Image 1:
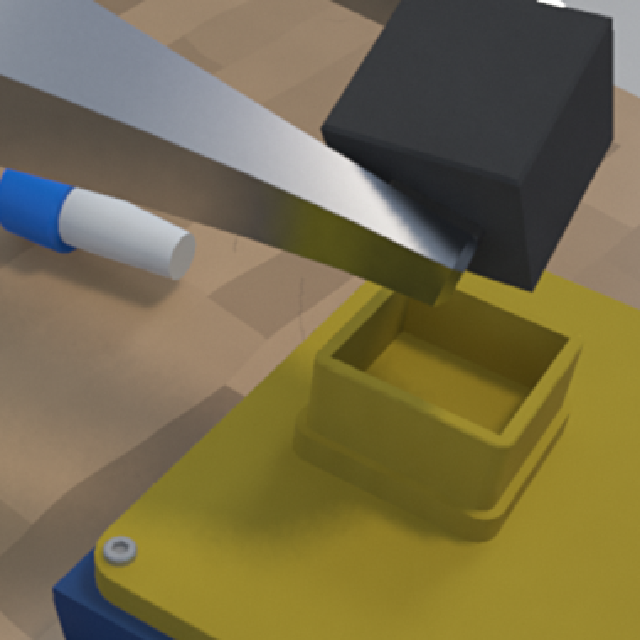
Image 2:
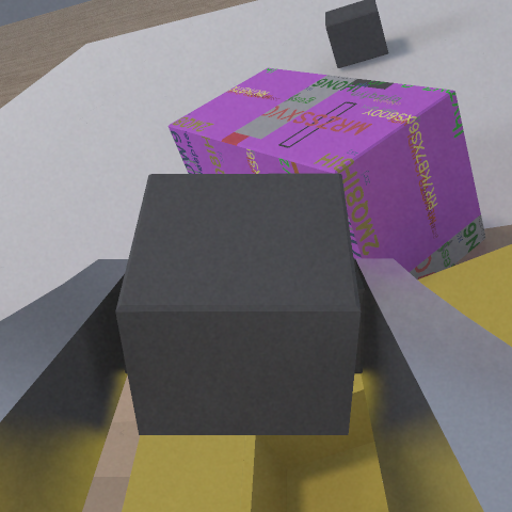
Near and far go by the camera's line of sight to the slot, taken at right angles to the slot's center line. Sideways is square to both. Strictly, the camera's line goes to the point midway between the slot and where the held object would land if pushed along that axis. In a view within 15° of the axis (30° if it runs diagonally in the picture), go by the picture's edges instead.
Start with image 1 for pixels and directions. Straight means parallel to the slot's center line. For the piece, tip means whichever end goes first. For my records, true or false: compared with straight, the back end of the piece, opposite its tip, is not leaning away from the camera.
True
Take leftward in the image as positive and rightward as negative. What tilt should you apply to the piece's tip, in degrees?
14°
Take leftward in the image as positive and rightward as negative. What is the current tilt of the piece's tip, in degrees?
-14°
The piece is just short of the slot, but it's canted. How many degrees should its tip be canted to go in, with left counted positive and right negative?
+14°
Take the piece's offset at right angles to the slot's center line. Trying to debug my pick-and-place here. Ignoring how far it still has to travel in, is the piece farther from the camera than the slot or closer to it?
Farther
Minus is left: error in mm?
-1.3 mm
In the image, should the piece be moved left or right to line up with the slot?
Right
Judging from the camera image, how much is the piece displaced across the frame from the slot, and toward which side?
1.3 mm toward the left
